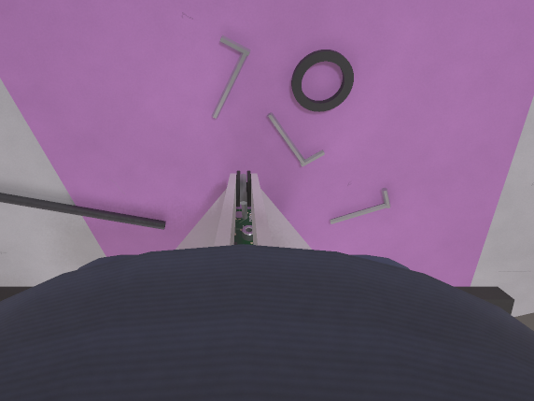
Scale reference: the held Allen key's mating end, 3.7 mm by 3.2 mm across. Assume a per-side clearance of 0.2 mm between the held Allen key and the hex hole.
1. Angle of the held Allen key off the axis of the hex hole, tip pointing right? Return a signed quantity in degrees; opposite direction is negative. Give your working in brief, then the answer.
Tip at [244, 217]
30 mm back along its center line: [243, 189]
If it were straight, that would be at [245, 174]
The difference has a component of 1.0 px left
At about 1.9 px/mm, that's 1.0 / 1.9 = 0.5 mm
Its tail end leans asin(0.5 / 30) = 1° that way, so its tip points right
Answer: +1
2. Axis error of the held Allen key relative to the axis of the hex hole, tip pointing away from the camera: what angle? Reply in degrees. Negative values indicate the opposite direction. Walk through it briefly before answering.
If it were straight, the held Allen key would be seen about 49° from end-on
It's seen about 28° from end-on
Its tail end leans 49 - 28 = 21° toward the camera, so its tip points away from the camera
Answer: +21
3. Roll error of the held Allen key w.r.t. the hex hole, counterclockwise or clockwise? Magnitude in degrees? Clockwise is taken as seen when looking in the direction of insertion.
Can't tell exactly from this view: somewhere between 28 degrees clockwise and 28 degrees counterclockwise. A closer look or another angle would help.
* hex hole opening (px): [249, 229]
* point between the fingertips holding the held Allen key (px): [243, 183]
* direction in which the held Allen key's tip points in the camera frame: [0.02, 0.56, 0.83]
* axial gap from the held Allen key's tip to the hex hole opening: 8.8 mm
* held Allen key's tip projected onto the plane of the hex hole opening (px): [244, 228]
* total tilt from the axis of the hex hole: 21 degrees
